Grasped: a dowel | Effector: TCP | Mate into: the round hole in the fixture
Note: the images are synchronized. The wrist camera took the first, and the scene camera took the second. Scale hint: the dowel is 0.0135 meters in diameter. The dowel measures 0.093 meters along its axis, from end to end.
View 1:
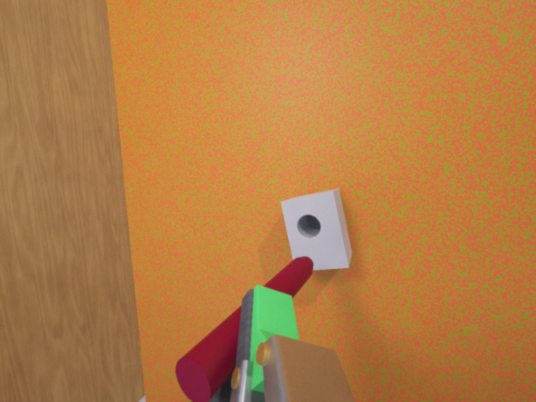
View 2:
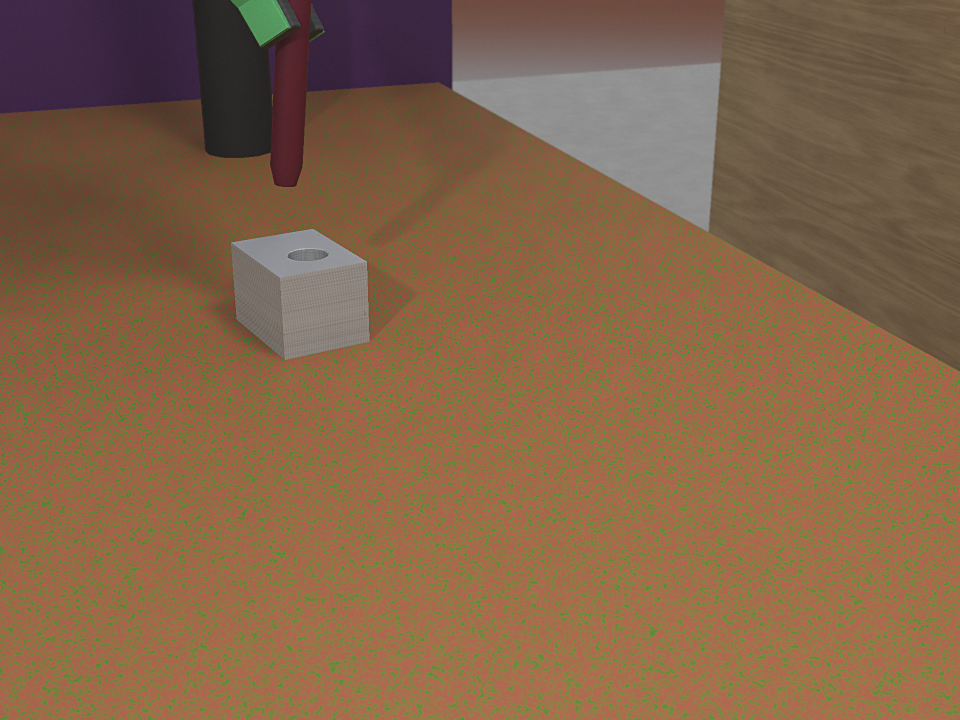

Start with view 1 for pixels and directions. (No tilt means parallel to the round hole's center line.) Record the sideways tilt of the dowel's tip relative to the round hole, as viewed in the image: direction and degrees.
Right, 6°
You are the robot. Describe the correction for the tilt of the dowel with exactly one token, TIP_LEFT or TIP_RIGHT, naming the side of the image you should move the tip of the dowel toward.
TIP_LEFT
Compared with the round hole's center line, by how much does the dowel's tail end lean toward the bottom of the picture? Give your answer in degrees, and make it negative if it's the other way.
2
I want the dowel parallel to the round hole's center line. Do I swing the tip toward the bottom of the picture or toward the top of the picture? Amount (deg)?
2° down
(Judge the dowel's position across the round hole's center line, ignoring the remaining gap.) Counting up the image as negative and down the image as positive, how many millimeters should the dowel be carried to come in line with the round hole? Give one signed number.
-17 mm
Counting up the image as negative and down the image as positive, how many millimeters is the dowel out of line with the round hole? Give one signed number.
+17 mm
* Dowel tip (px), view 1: [306, 263]
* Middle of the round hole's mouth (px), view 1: [308, 226]
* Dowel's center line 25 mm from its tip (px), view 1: [290, 280]
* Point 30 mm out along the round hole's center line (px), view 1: [297, 236]
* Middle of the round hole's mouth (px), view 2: [307, 254]
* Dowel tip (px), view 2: [285, 184]
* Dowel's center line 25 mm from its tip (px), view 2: [288, 125]
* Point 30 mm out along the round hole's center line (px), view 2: [304, 184]
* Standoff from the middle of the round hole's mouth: 26 mm
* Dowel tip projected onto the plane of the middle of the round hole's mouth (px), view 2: [288, 243]
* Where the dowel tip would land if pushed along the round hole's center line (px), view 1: [314, 250]
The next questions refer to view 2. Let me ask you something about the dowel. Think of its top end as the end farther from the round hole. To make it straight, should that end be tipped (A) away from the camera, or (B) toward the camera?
B
